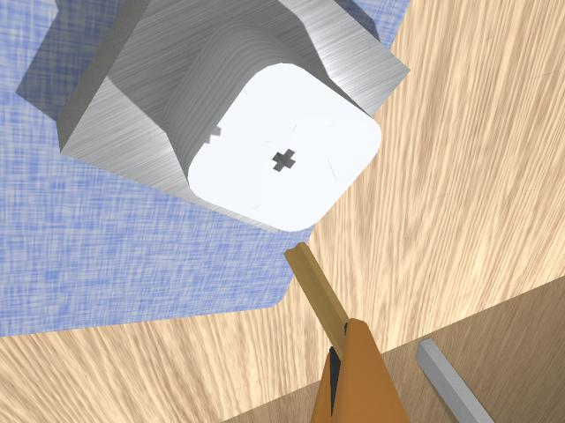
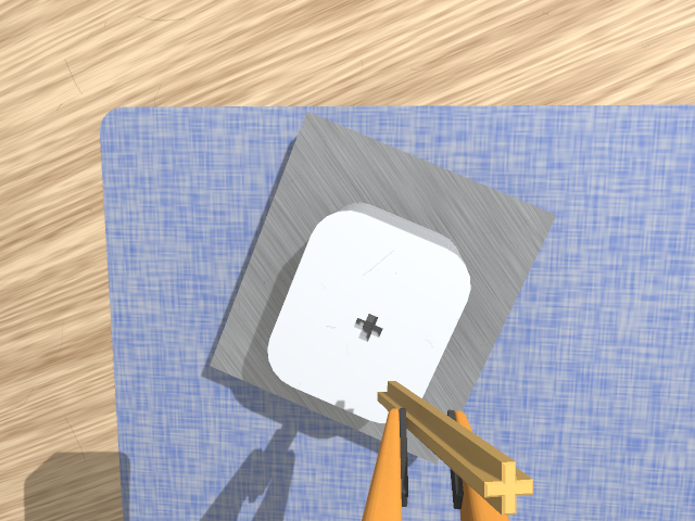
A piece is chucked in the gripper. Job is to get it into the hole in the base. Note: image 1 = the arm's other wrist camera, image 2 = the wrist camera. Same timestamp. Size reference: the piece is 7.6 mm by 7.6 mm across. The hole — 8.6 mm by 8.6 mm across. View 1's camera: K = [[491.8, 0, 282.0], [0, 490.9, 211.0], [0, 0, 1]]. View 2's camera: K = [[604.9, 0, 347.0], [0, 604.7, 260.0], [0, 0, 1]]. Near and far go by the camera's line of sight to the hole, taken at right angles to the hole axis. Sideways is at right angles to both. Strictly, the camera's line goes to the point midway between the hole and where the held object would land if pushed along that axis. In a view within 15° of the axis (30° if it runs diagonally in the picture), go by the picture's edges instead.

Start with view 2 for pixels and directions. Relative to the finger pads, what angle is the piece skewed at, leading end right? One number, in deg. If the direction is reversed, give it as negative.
-13
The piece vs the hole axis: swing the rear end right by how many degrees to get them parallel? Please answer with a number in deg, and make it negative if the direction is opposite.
-14
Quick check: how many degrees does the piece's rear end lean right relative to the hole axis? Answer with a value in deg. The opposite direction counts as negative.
14
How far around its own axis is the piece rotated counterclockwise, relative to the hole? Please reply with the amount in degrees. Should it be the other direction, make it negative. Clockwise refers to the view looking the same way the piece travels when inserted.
22
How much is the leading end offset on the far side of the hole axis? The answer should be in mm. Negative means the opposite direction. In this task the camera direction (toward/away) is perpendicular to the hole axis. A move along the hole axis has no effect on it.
7
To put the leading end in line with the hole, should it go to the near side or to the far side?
Near side
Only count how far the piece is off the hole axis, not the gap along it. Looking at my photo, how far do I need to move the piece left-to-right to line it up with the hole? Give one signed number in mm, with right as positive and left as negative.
-10 mm
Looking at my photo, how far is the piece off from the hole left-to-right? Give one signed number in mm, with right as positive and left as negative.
+10 mm
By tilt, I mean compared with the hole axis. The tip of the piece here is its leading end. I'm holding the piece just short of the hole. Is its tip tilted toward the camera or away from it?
Away from the camera.
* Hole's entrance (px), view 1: [283, 160]
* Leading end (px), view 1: [295, 248]
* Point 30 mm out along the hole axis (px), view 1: [324, 216]
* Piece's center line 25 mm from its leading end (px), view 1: [338, 327]
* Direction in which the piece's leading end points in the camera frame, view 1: [-0.44, -0.80, 0.41]
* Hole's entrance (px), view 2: [368, 327]
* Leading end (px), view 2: [391, 395]
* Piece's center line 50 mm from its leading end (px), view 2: [460, 450]
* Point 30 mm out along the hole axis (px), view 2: [359, 358]
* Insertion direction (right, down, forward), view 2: [0.11, -0.16, 0.98]
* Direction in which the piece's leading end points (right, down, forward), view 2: [-0.17, 0.03, 0.98]
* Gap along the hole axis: 34 mm
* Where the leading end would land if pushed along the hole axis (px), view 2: [395, 354]
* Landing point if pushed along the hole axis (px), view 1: [254, 181]
